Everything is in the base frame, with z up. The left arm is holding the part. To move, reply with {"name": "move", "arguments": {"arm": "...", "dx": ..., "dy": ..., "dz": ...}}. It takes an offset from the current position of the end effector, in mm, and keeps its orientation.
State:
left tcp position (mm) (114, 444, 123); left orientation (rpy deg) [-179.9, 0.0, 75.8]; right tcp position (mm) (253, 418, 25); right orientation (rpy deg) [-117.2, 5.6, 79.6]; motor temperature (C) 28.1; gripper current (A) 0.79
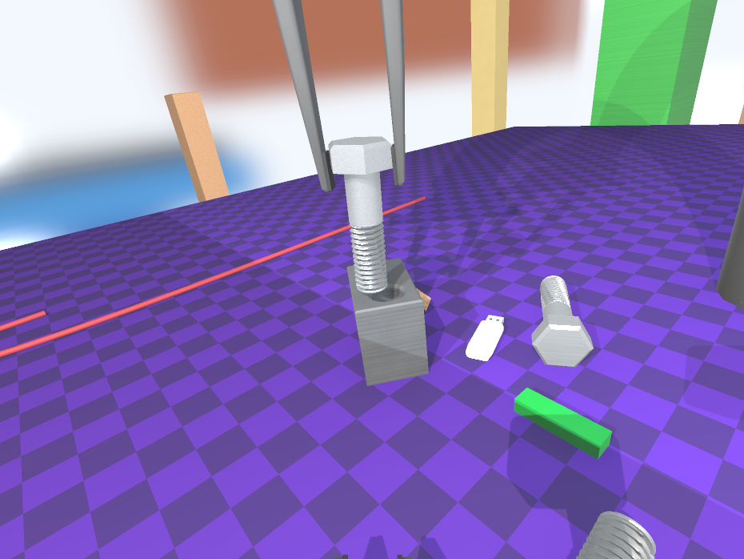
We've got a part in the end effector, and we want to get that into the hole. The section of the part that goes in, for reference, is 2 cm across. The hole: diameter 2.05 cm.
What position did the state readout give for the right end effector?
(253, 418, 25)
